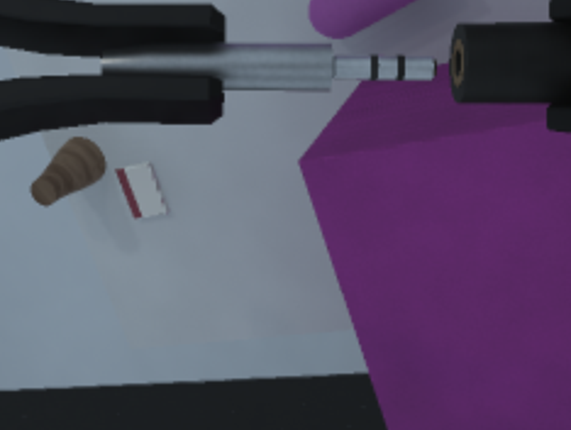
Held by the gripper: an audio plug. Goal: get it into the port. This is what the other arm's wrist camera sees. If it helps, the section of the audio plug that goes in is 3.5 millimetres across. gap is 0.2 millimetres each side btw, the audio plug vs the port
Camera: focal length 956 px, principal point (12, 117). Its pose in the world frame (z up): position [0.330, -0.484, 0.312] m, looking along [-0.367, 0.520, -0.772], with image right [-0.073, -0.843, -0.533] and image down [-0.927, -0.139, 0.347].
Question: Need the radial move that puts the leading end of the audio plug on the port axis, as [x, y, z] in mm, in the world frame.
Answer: [1.1, -0.3, 0.9]

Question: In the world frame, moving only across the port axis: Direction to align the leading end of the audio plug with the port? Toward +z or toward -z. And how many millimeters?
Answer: +z, 0.9 mm

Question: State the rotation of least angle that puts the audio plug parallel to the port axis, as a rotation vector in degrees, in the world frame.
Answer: [0, 0, 1]

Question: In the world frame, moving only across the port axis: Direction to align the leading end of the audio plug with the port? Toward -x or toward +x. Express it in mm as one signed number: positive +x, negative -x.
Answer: 1.1

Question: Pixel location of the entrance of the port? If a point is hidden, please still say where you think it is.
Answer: (458, 63)

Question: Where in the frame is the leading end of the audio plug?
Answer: (435, 68)

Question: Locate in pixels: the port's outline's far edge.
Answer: (455, 63)

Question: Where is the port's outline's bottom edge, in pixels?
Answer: (458, 77)

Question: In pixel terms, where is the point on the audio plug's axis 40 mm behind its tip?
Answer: (147, 65)

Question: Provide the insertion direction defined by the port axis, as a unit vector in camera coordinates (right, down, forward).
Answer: [0.98, 0.01, -0.22]

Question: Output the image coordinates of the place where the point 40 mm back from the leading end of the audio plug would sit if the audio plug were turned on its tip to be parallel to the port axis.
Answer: (147, 68)

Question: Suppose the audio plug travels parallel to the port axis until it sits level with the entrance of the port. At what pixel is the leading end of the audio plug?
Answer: (456, 68)

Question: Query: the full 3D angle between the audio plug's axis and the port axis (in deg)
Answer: 1 deg
